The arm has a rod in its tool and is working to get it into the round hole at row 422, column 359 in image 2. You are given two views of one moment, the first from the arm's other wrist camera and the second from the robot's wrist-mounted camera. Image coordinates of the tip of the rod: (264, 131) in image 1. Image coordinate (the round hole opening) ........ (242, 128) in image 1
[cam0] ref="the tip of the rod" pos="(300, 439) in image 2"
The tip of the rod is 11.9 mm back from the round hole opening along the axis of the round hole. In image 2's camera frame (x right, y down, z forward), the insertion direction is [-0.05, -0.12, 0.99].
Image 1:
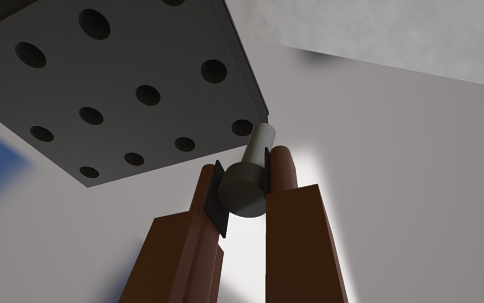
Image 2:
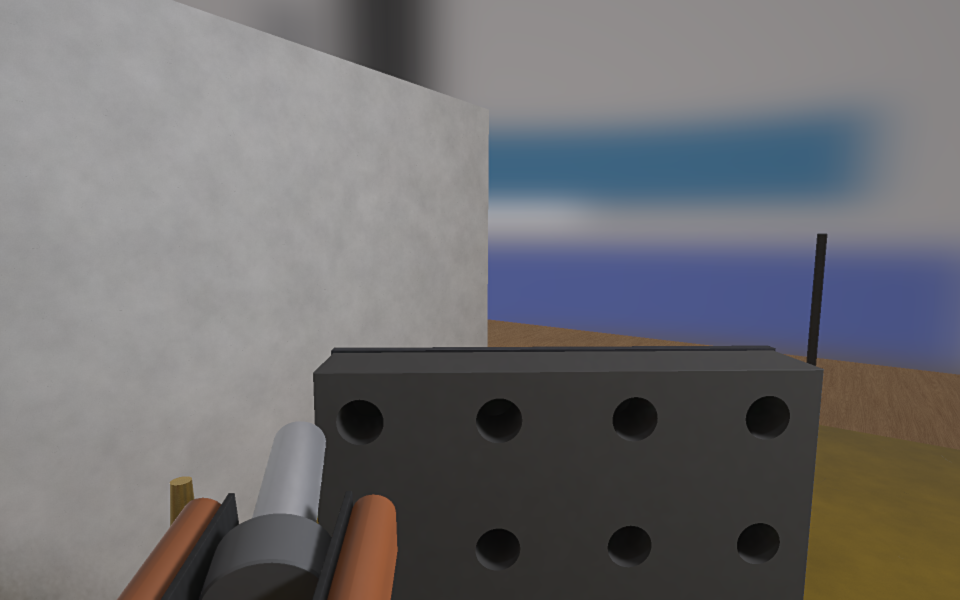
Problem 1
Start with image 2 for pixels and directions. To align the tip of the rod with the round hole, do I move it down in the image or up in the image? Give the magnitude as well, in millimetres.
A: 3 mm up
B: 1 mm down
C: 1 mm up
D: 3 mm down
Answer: C
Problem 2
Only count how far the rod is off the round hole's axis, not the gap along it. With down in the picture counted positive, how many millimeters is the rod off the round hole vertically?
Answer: 1 mm
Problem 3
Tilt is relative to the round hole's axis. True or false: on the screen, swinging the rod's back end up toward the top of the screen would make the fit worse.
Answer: False
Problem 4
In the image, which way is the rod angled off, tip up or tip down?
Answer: Tip up
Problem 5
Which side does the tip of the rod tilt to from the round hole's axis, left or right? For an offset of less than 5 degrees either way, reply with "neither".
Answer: Left
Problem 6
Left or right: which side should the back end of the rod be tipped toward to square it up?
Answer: Left
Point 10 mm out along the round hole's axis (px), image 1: (242, 137)
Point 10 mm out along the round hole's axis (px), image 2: (354, 433)
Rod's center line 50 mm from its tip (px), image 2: (277, 558)
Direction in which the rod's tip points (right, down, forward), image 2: [-0.20, -0.33, 0.92]
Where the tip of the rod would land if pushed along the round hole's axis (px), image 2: (310, 426)
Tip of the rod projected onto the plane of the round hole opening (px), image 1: (263, 120)
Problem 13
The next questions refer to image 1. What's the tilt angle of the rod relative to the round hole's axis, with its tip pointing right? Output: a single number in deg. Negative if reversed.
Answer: 13
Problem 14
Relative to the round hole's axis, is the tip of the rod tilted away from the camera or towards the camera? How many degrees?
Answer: Away, 9 degrees
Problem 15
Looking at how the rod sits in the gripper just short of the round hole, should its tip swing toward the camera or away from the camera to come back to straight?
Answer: Its tip should swing 9° toward the camera.
